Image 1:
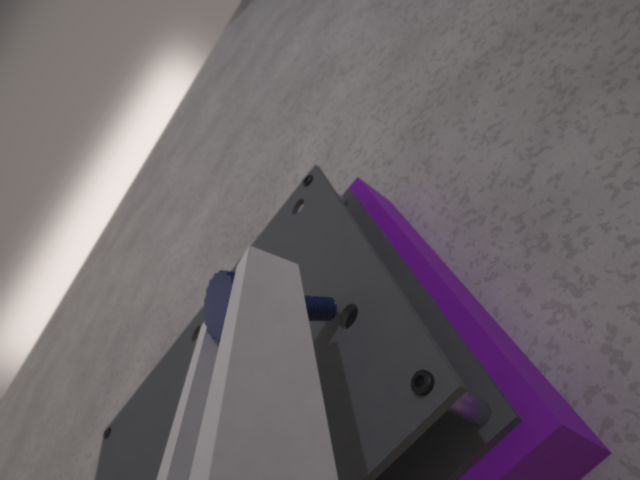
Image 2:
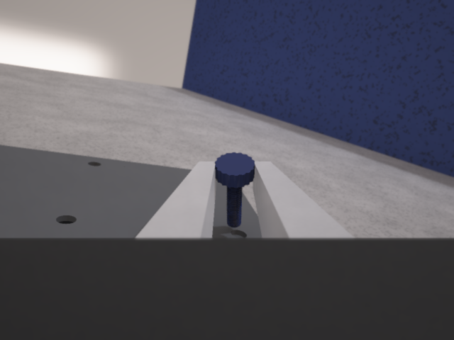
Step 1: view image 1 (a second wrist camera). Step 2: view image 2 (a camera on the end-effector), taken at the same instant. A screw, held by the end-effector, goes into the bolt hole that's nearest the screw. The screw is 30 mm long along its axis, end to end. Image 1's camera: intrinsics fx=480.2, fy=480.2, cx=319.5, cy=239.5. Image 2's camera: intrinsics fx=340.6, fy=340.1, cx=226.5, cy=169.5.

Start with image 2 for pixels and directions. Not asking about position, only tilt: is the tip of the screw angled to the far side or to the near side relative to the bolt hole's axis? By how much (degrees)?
21° to the far side
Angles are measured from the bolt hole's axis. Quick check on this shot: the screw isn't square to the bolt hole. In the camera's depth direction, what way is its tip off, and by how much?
Away from the camera, 21°
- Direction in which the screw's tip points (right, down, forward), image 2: [0.00, 0.80, 0.59]
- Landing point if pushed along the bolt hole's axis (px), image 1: [339, 314]
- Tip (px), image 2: [233, 222]
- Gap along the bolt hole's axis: 3.1 mm
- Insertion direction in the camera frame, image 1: [0.75, 0.48, 0.46]
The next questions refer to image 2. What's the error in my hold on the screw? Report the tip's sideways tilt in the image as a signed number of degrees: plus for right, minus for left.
8°
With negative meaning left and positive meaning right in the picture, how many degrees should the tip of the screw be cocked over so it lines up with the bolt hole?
-8°
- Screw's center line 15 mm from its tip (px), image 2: [234, 194]
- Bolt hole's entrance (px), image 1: [348, 316]
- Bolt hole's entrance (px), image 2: [238, 233]
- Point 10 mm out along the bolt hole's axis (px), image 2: [244, 211]
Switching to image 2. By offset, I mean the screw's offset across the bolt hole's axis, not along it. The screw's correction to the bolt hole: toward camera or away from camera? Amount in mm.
Toward camera, 2.3 mm.
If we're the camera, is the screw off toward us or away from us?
away from us
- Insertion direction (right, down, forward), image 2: [-0.20, 0.94, 0.28]
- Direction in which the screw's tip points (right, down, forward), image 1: [0.78, 0.11, 0.61]
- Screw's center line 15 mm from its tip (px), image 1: [278, 307]
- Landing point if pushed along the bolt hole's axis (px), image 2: [232, 229]
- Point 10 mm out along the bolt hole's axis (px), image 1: [316, 298]
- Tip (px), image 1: [330, 309]
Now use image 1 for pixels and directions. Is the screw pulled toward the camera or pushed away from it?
pushed
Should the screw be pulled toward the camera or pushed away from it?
pulled
